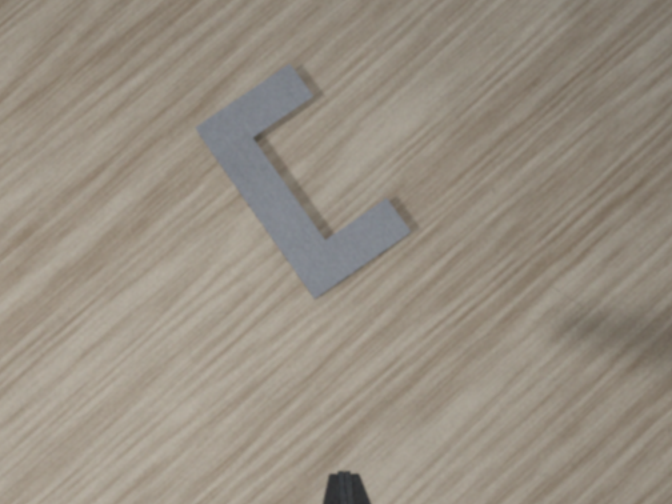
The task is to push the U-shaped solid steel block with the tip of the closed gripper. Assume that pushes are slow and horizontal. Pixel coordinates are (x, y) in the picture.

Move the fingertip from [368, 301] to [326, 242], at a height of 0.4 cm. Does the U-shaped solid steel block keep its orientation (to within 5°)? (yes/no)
yes
